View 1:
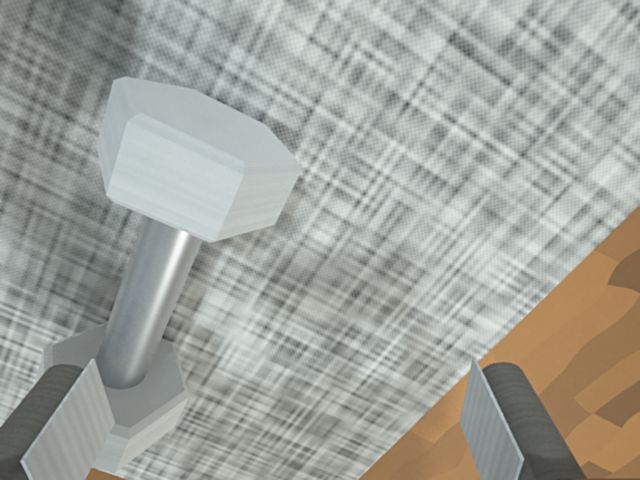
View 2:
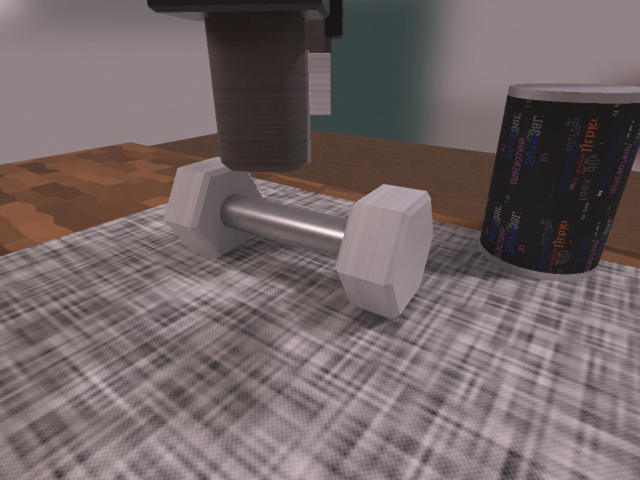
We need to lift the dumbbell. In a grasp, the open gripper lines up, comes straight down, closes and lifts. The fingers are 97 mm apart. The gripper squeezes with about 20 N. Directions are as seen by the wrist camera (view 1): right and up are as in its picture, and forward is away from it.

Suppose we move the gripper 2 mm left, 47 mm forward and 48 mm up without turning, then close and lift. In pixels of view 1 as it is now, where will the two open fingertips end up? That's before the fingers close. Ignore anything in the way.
(164, 221) and (418, 219)

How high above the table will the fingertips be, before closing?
37 mm

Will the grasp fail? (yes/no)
yes

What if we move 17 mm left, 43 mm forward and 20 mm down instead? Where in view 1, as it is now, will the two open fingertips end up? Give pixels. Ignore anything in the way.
(118, 403) and (379, 402)

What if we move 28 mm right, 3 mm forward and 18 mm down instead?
(210, 453) and (562, 451)

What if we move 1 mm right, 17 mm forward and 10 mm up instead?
(136, 338) and (448, 336)

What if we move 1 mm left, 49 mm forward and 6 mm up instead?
(168, 330) and (419, 329)

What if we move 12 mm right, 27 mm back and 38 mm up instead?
(94, 255) and (569, 252)

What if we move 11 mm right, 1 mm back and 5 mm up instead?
(145, 376) and (509, 375)
